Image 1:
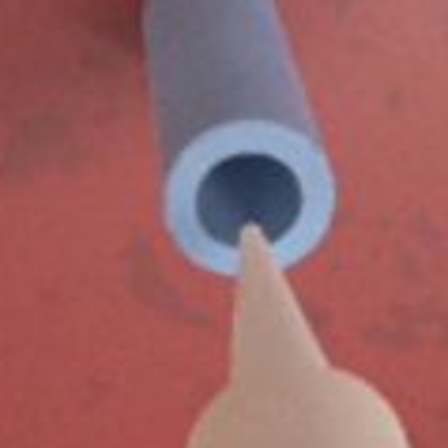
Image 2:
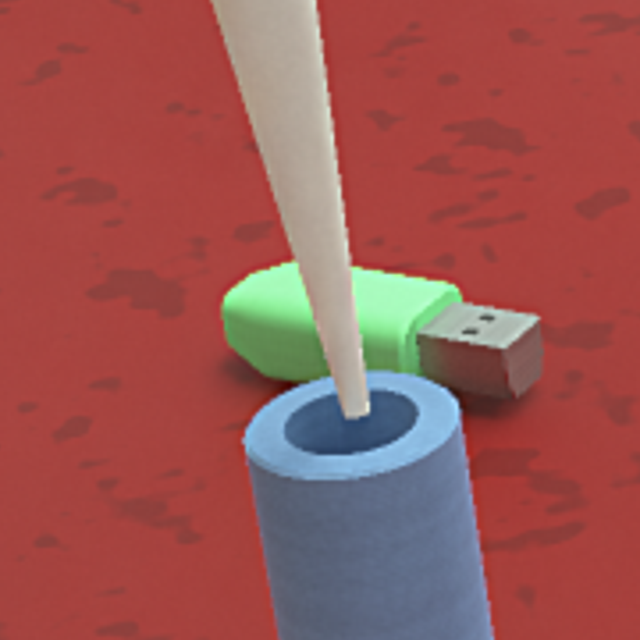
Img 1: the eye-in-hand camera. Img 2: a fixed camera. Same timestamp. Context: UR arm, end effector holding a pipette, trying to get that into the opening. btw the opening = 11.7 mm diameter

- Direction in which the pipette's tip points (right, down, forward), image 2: [0.18, 0.92, 0.35]
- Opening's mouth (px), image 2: [351, 421]
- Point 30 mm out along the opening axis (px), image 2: [299, 102]

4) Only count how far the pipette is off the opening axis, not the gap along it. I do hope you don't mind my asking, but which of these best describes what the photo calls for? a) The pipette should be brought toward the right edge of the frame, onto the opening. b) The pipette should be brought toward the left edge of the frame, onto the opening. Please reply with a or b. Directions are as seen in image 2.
b

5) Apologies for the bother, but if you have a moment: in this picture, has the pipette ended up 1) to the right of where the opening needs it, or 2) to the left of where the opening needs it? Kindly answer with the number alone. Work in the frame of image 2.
1
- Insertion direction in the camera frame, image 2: [0.11, 0.88, 0.46]
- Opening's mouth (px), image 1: [248, 201]
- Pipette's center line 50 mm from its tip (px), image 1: [291, 440]

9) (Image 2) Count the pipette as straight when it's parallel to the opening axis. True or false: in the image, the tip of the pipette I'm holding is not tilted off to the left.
True

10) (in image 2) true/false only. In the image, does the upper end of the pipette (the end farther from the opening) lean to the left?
true
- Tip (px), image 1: [250, 234]
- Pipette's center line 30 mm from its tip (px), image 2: [282, 78]
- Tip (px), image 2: [357, 412]

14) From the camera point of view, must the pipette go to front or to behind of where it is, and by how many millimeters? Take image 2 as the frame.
To behind, 2.8 mm

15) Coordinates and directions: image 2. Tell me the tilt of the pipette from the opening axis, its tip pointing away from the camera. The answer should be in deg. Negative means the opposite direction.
-7

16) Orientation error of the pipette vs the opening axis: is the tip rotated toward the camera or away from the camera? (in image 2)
Toward
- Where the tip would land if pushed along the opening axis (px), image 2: [360, 435]
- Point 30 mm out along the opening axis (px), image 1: [279, 340]
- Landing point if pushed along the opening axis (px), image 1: [248, 225]
